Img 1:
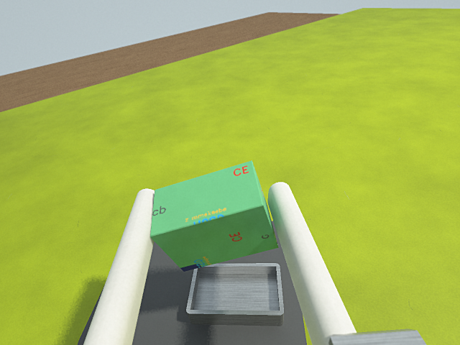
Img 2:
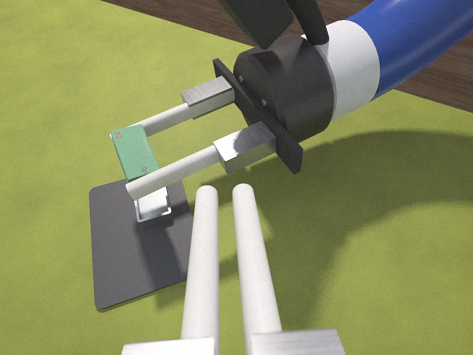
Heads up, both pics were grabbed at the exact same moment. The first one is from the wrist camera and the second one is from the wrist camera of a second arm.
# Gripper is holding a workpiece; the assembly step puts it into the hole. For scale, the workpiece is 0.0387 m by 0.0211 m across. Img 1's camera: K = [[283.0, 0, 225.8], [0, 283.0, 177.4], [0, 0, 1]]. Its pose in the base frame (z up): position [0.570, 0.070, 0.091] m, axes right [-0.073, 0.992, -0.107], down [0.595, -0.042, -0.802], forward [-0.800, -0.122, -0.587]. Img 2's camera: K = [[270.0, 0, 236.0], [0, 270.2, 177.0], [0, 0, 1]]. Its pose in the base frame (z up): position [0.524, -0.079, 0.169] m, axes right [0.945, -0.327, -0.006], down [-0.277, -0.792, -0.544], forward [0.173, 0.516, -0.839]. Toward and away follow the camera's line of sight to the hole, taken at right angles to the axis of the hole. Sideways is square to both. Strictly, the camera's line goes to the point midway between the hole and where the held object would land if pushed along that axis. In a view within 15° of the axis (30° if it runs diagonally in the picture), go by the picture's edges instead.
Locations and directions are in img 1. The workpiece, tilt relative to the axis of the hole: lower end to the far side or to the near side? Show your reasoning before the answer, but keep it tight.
Lower end at (227, 237)
20 mm back along its center line: (210, 209)
If it were straight, that would be at (221, 200)
The difference has a component of 5.6 px to the near side
At about 1.79 px/mm, that's 5.6 / 1.79 = 3.1 mm
Its rear end leans asin(3.1 / 20) = 9° that way, so its lower end points to the far side
Final answer: far side
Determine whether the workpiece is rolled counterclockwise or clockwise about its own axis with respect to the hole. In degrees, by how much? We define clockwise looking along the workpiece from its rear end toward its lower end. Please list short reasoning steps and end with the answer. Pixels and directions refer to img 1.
Across its lower end, its midline runs from (184, 248) to (272, 225)
Matched to the hole, that would run from (184, 243) to (273, 231)
So it's rolled about 8° counterclockwise
Final answer: 8° counterclockwise
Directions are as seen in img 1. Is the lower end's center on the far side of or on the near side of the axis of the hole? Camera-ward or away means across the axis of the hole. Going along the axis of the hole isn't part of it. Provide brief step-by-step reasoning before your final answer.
Img 1: lower end at (227, 237), hole at (235, 286)
Img 2: lower end at (138, 169), hole at (150, 194)
Let g be the gap along the axis, d the offset away from img 1's camera, and s the offset to the right in img 1
s ≈ -0.2 mm
In img 1 it looks 19.4 mm out along the axis: 0.54 g + 0.84 d = 19.4
In img 2 it looks 1.4 mm across the axis (right is positive): -1.0 d + 0.07 s = 1.4
Solving: g = 38.1 mm, d = -1.4 mm
Final answer: near side
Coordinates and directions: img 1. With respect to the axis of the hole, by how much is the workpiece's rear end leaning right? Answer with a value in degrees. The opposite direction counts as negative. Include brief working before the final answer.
Lower end at (227, 237)
20 mm back along its center line: (210, 209)
If it were straight, that would be at (221, 200)
The difference has a component of 11.8 px left
At about 2.71 px/mm, that's 11.8 / 2.71 = 4.4 mm
Its rear end leans asin(4.4 / 20) = 13° that way, so its lower end points right
Final answer: -13
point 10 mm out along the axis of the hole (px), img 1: (233, 274)
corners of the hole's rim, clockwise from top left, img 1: (198, 266), (276, 266), (279, 311), (190, 309)
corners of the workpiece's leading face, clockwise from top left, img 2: (116, 152), (143, 145), (161, 187), (132, 196)
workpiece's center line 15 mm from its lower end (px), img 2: (136, 159)
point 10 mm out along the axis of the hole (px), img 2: (147, 189)
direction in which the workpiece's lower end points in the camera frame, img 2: [-0.24, 0.43, 0.87]
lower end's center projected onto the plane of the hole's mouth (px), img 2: (151, 194)
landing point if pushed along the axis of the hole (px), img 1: (235, 289)
